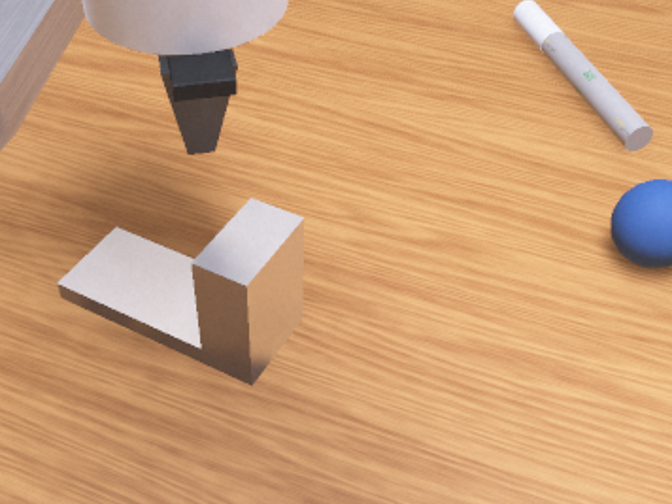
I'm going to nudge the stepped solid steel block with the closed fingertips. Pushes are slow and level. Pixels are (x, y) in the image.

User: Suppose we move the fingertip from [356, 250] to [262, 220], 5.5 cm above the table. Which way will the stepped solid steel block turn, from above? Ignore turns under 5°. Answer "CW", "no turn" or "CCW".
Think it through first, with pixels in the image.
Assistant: In the image, it goes mostly left.
The center of mass is at [217, 292]. Projected to the push's height, it's at [212, 235].
The push's line passes above the center of mass.
Pushing left, above the center of mass, turns it counterclockwise.
Answer: CCW
